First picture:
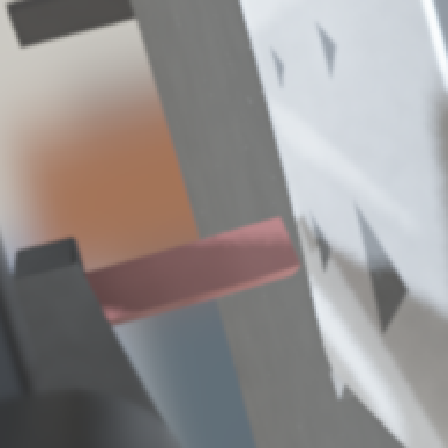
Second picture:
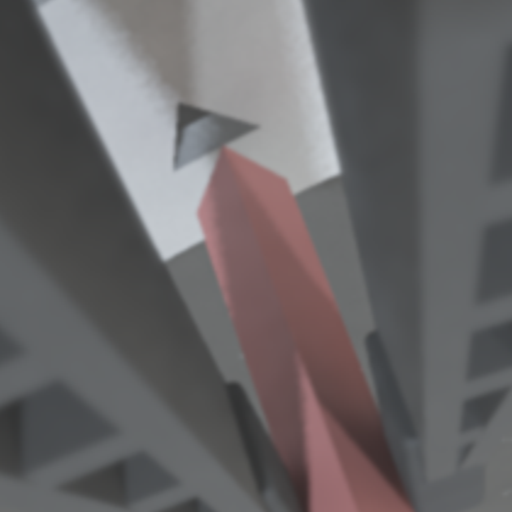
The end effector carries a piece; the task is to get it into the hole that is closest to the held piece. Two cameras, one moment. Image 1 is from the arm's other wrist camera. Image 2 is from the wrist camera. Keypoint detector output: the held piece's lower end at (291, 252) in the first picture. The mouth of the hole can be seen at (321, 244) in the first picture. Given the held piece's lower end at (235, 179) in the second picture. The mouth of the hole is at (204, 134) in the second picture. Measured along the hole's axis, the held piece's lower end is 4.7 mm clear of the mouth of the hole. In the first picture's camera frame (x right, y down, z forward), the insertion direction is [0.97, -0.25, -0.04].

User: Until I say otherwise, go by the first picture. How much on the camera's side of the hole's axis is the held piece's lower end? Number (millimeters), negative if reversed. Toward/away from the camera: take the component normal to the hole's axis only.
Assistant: -4.9
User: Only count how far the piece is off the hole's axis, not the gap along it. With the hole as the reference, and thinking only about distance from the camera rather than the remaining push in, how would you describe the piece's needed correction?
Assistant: Closer to the camera
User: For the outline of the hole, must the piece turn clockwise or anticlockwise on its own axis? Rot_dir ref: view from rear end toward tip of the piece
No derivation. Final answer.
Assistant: anticlockwise
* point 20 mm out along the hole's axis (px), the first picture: (210, 274)
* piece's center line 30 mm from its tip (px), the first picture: (128, 299)
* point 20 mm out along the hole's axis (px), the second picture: (244, 260)
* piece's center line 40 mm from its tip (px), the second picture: (340, 465)
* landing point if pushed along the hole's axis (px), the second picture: (226, 152)
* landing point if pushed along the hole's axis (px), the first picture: (316, 245)
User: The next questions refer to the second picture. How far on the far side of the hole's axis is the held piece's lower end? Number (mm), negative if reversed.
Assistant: +4.5
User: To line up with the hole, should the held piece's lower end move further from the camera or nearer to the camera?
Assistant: nearer
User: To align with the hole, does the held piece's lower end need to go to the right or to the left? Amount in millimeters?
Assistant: left, 1.8 mm
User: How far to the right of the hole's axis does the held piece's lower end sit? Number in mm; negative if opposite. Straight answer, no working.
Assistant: +1.8
